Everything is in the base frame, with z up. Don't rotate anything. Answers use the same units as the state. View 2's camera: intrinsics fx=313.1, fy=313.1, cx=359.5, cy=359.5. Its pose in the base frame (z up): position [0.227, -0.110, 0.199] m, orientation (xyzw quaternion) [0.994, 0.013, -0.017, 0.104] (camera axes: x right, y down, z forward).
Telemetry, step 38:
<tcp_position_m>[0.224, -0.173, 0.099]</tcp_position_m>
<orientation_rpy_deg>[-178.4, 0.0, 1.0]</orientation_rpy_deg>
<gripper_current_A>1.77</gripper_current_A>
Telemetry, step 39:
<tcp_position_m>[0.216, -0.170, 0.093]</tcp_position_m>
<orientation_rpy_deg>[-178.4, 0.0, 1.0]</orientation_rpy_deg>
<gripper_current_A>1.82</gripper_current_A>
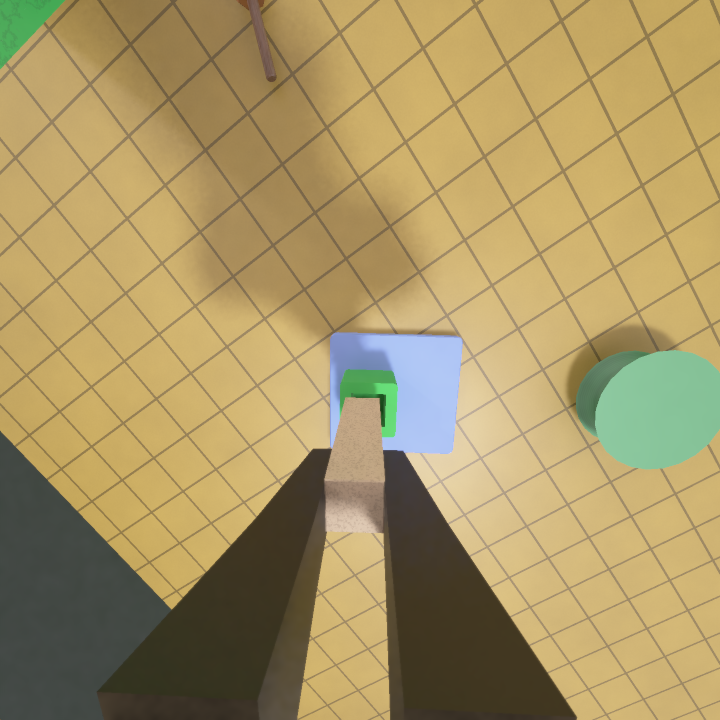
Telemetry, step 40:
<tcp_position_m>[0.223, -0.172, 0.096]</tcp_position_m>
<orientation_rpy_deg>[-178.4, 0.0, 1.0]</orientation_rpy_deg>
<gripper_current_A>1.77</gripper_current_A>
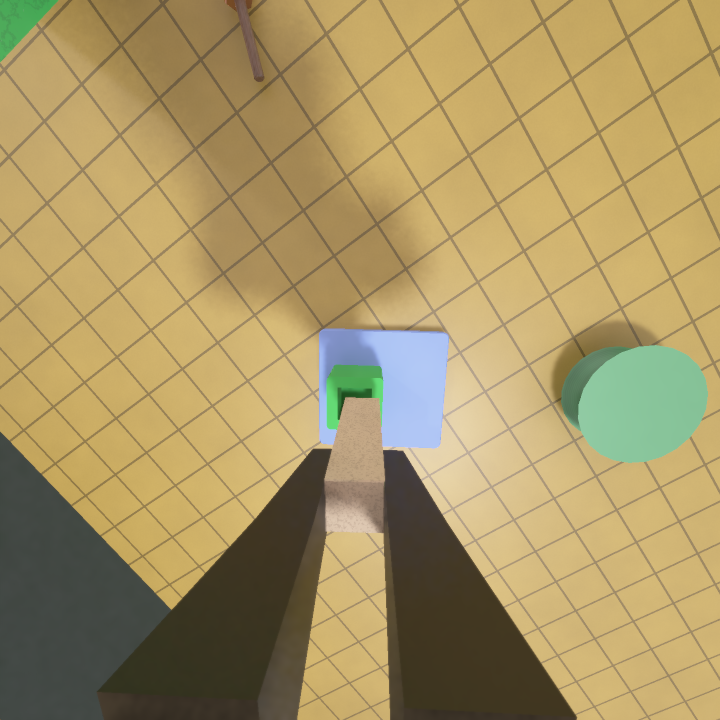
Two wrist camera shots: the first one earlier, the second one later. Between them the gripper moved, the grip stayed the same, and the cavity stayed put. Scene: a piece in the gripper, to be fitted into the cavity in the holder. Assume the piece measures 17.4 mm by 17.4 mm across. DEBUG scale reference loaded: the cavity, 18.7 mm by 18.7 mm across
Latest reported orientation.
[-178.4, 0.0, 1.0]
